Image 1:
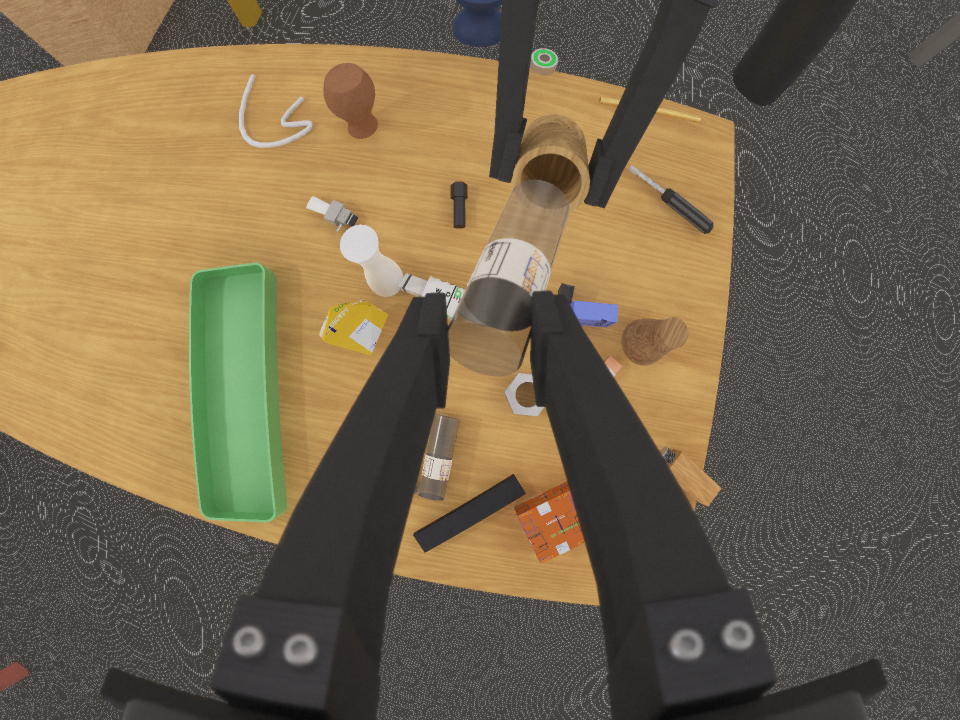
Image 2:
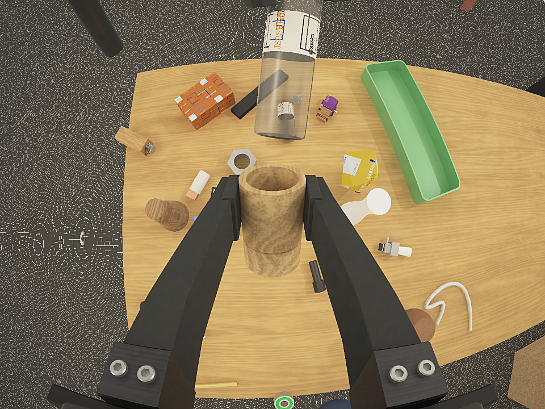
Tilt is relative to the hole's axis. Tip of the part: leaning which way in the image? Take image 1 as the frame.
Right

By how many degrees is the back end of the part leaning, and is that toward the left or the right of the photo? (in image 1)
8°, toward the left.

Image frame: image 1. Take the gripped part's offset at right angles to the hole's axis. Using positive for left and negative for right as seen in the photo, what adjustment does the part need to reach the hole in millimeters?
-4 mm

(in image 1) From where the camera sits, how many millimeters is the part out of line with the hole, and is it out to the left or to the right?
4 mm, to the left

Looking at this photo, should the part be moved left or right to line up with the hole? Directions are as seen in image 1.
It should be moved right.

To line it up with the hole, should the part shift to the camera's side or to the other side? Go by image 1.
the camera's side

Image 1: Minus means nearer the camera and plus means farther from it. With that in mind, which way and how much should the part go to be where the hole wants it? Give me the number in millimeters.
-2 mm

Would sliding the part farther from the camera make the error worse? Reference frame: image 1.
Yes

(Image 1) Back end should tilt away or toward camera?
toward
